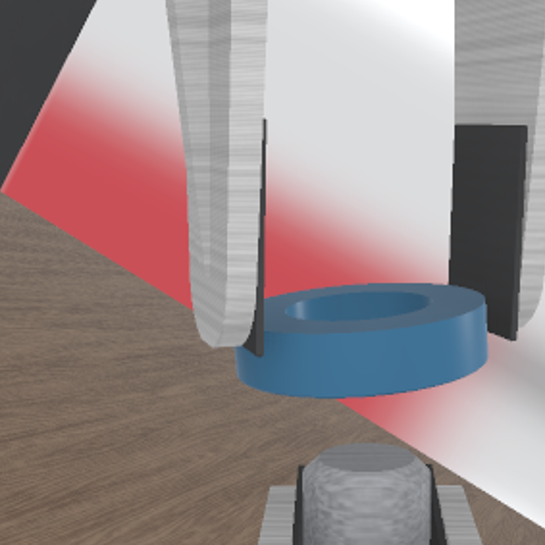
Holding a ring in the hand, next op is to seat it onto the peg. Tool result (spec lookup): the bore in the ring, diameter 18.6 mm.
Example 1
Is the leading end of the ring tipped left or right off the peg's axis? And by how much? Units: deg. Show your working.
Leading end at (362, 363)
10 mm back along its center line: (356, 286)
If it were straight, that would be at (362, 285)
The difference has a component of 5.6 px left
At about 7.98 px/mm, that's 5.6 / 7.98 = 0.7 mm
Its tail end leans asin(0.7 / 10) = 4° that way, so its leading end points right
Answer: 4° right

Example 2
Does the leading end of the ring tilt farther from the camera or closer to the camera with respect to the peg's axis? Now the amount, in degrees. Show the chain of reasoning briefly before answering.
Leading end at (362, 363)
10 mm back along its center line: (356, 286)
If it were straight, that would be at (362, 285)
The difference has a component of 0.3 px closer to the camera
At about 1.13 px/mm, that's 0.3 / 1.13 = 0.3 mm
Its tail end leans asin(0.3 / 10) = 2° that way, so its leading end points farther from the camera
Answer: 2° farther

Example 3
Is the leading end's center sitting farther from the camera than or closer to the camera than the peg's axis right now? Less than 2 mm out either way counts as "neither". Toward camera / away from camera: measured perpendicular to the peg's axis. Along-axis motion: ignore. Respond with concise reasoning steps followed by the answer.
Leading end at (362, 363), peg at (366, 456)
Gap along the axis ≈ 11.3 mm
Pushed straight on, it lands at (362, 449)
Its miss has a component of 7.0 px farther from the camera
Scale that way ≈ 2.37 px/mm
Offset = 7.0 / 2.37 = 3.0 mm
Answer: Farther
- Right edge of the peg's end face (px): (414, 456)
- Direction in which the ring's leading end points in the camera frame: [0.07, 0.98, 0.17]
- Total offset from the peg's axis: 3.0 mm
